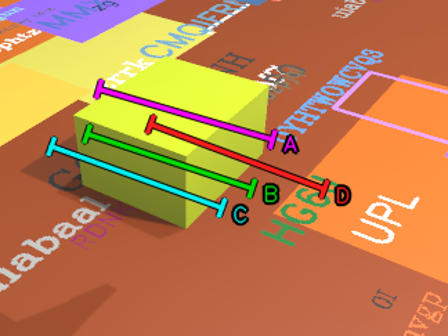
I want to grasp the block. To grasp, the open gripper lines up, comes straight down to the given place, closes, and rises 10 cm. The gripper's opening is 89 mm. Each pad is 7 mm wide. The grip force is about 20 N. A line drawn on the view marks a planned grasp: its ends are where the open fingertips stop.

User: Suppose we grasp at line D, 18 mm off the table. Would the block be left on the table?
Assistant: Yes
